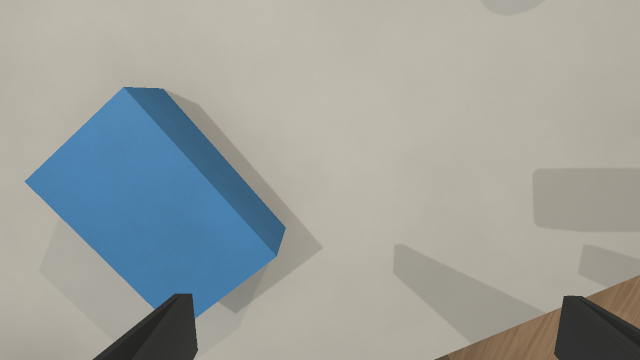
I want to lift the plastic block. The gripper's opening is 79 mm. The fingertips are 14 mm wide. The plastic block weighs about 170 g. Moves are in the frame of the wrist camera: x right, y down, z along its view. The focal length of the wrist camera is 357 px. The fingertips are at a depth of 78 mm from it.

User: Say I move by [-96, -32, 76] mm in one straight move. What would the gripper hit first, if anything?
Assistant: The plastic block
